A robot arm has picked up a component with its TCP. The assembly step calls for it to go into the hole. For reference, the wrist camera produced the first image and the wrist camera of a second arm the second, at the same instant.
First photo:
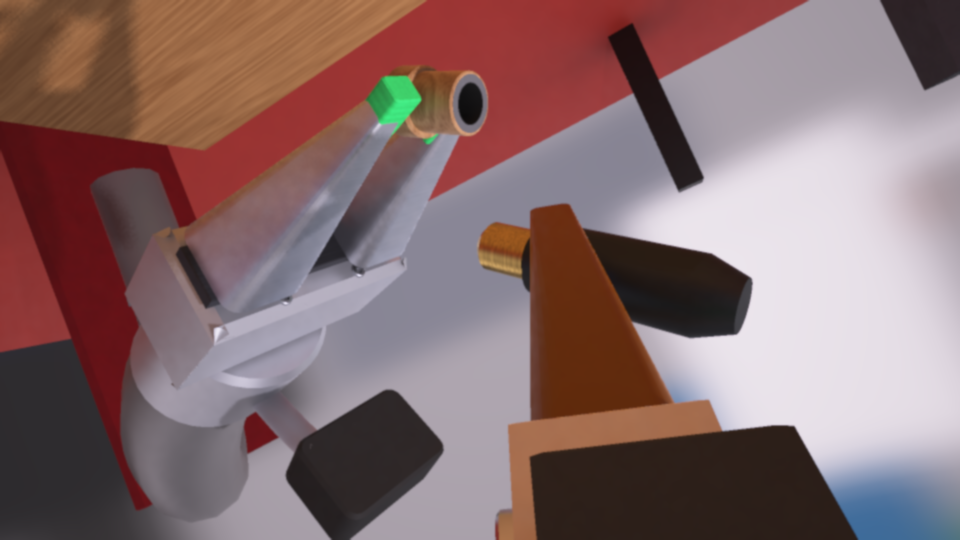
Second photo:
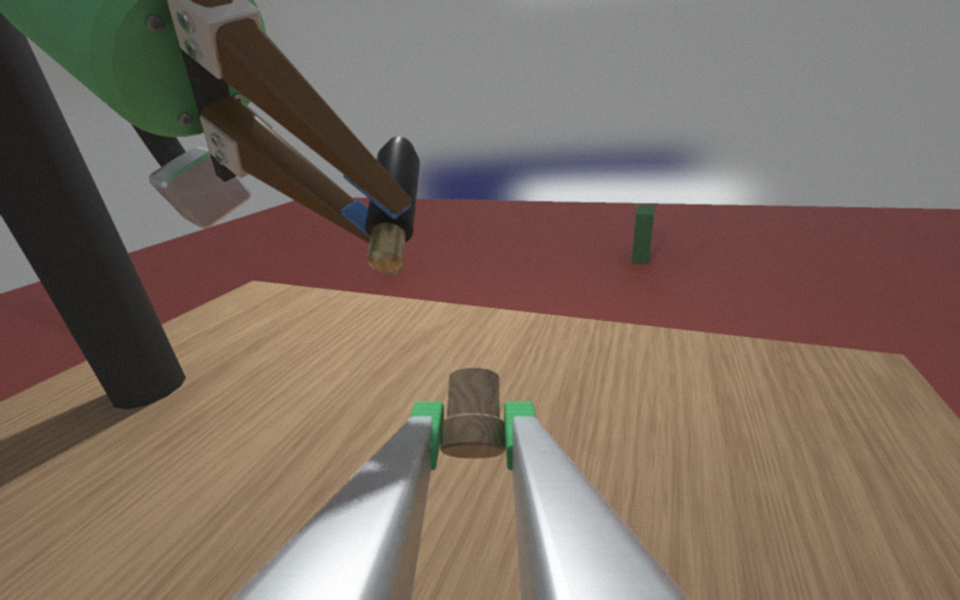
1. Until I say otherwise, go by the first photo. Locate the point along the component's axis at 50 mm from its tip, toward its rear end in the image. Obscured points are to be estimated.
(723, 301)
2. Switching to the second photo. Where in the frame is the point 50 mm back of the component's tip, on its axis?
(399, 153)
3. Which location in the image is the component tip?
(384, 265)
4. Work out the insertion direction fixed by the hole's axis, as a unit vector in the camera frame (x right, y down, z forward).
[0.00, 0.85, -0.53]
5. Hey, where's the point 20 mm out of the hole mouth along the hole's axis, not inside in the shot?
(475, 323)
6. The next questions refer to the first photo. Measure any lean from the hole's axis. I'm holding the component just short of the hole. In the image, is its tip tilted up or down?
Up
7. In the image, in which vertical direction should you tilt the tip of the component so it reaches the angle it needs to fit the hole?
Down
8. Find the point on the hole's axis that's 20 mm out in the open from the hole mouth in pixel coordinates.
(535, 106)
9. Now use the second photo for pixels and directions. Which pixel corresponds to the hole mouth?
(474, 376)
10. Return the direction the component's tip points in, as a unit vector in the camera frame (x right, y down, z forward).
[0.01, 0.86, -0.51]
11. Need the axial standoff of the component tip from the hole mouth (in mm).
25 mm
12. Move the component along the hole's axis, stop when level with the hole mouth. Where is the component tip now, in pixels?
(372, 338)
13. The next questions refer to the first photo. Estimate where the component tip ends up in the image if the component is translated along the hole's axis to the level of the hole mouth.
(405, 227)
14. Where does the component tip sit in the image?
(487, 244)
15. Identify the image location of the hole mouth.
(470, 103)
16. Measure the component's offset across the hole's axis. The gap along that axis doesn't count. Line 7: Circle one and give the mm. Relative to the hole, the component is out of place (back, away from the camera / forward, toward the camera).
Forward, toward the camera, 21 mm
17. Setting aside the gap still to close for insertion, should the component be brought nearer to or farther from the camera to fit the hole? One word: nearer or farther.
farther
